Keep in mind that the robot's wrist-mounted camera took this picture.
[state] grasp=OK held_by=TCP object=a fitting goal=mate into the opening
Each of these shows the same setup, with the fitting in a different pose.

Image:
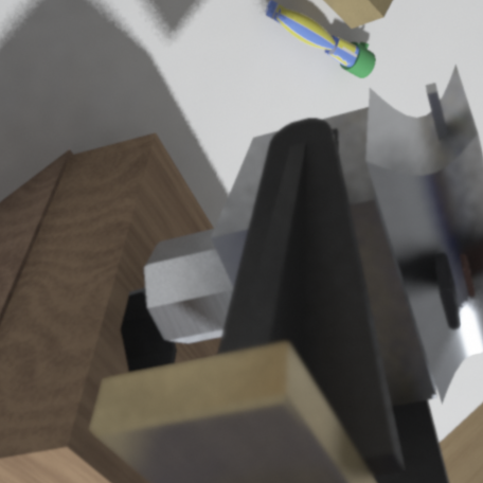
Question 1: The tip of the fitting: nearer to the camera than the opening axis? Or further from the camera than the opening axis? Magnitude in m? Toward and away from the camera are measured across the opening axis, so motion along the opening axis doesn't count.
Nearer, 0.004 m
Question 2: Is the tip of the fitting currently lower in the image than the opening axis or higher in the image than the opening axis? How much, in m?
Higher, 0.010 m
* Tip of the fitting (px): (169, 293)
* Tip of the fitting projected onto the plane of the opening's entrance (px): (136, 300)

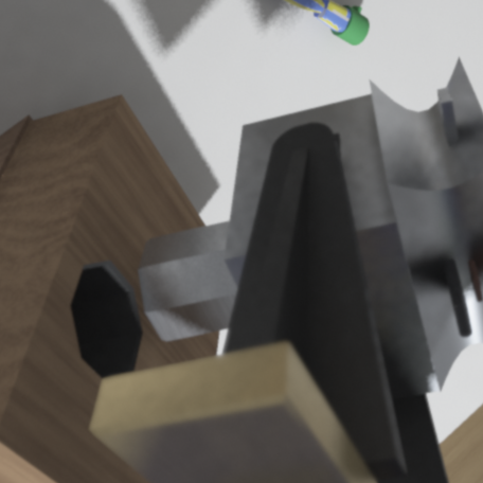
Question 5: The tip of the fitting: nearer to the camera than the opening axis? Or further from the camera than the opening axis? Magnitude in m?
Further, 0.011 m
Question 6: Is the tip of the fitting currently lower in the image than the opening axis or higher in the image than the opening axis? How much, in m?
Higher, 0.004 m
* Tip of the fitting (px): (161, 289)
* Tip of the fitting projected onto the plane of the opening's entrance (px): (132, 296)

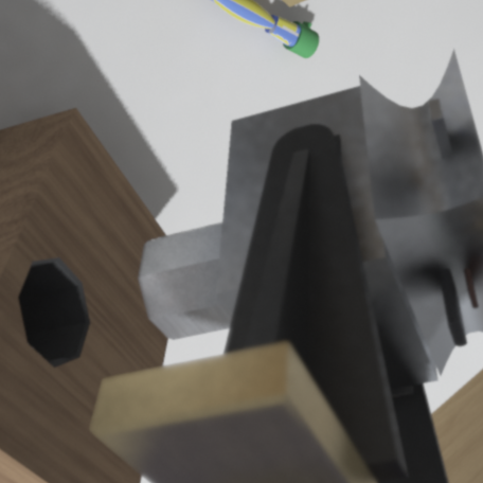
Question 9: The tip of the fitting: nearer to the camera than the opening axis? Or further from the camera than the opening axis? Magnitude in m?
0.000 m
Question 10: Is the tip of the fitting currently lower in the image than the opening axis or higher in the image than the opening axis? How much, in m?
0.000 m
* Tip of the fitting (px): (164, 287)
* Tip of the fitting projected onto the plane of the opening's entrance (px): (57, 311)

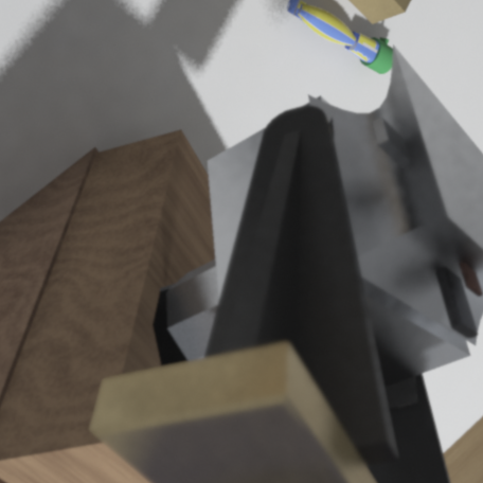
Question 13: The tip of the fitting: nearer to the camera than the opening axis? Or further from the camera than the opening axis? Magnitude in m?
Further, 0.003 m
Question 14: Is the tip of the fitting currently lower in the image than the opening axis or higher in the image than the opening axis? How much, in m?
Higher, 0.002 m
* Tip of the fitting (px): (198, 322)
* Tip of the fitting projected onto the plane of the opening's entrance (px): (186, 325)

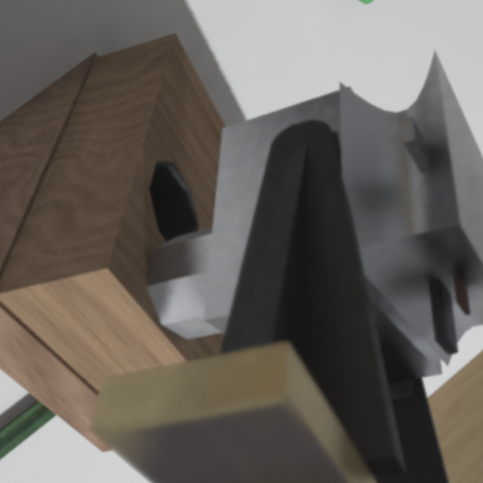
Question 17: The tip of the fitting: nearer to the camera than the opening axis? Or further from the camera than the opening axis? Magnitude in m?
Nearer, 0.013 m
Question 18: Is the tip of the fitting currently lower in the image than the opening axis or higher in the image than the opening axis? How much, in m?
Lower, 0.019 m
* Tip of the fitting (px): (177, 288)
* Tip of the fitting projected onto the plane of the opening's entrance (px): (170, 289)

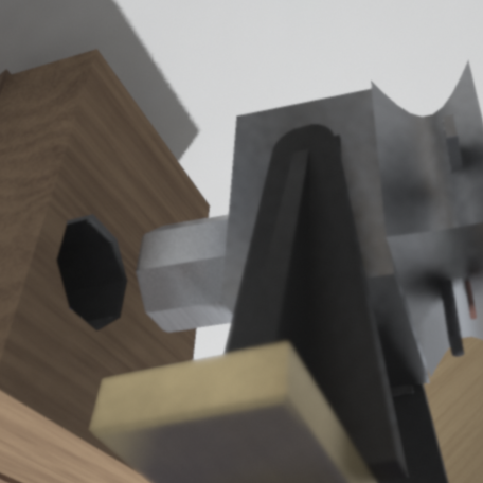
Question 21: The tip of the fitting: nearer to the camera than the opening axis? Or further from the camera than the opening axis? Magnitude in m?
Further, 0.005 m
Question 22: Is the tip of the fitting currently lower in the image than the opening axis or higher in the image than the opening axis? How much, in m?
Lower, 0.005 m
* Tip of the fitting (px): (160, 278)
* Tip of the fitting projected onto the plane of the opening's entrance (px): (111, 289)

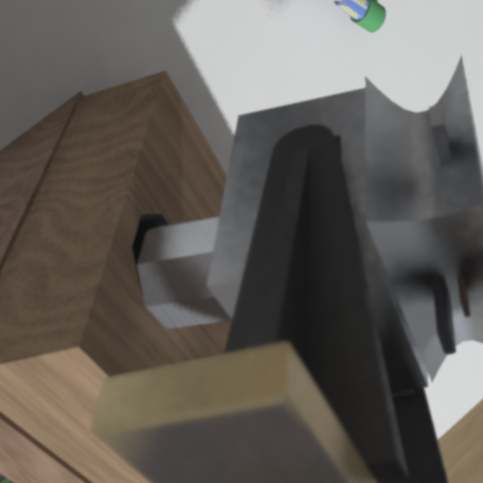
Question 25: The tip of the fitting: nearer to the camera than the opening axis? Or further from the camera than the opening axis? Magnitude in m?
Nearer, 0.003 m
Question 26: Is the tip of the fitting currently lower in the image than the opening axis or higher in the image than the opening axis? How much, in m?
Lower, 0.002 m
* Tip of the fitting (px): (164, 276)
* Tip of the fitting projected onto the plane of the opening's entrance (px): (160, 277)

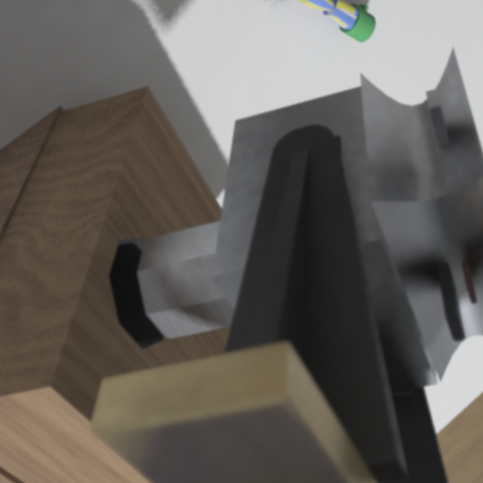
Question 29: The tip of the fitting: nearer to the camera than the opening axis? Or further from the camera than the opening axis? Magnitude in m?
0.000 m
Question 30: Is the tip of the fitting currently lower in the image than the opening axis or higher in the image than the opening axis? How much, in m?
0.000 m
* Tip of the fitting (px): (164, 286)
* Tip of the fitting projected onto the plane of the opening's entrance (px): (141, 291)
